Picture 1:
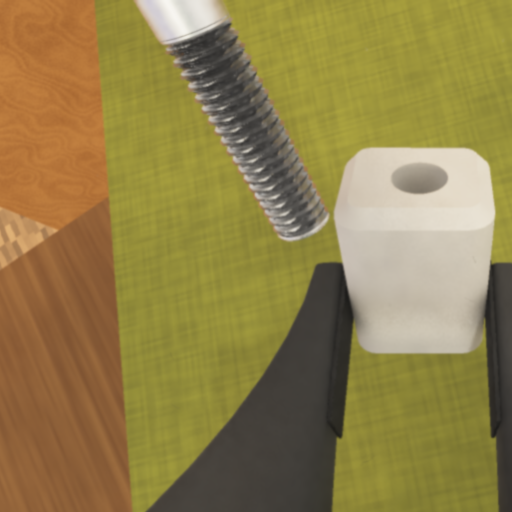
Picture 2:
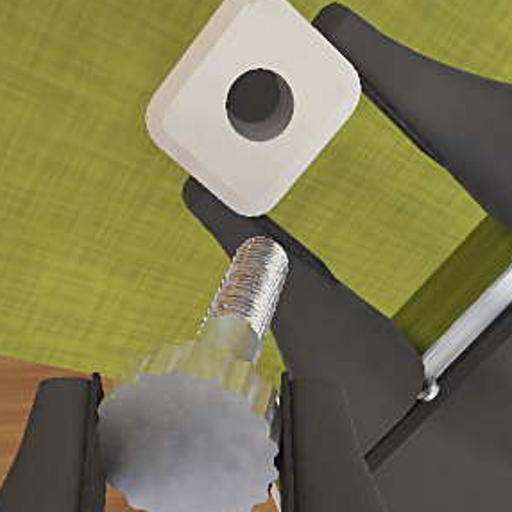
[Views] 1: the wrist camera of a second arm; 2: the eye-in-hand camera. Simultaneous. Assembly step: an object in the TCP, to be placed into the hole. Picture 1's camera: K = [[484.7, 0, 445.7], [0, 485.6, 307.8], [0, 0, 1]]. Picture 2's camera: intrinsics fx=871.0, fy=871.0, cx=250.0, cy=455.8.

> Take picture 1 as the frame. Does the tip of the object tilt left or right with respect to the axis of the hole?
right

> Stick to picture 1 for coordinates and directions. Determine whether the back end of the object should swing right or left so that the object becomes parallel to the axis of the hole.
right

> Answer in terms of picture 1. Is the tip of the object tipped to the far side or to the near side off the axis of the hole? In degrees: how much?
near side, 5°

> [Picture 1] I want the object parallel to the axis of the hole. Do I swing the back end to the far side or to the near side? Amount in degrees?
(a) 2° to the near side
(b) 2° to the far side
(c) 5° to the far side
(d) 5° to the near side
d

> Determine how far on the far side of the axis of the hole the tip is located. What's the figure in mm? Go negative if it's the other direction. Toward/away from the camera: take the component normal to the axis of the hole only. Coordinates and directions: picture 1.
-11

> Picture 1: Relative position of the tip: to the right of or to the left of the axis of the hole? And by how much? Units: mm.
left, 18 mm

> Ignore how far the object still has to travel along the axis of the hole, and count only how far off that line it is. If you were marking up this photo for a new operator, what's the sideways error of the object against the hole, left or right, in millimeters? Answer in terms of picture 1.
Left, 18 mm
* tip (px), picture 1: (304, 224)
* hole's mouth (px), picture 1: (419, 177)
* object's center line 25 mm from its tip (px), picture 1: (197, 32)
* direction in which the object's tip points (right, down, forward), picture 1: [0.25, 0.69, 0.68]
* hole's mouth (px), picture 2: (260, 105)
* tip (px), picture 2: (261, 262)
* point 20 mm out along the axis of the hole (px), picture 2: (267, 117)
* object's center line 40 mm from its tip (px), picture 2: (203, 406)
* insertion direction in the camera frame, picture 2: [-0.03, -0.43, 0.90]
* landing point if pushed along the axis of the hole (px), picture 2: (261, 260)
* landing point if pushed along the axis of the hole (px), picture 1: (305, 231)

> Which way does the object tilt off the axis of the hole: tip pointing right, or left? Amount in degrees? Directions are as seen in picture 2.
right, 12°

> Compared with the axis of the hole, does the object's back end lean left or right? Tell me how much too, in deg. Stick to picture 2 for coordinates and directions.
left, 12°

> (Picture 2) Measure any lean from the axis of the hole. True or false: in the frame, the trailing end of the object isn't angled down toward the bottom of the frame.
False

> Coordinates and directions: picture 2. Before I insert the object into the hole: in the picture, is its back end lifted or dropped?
Dropped
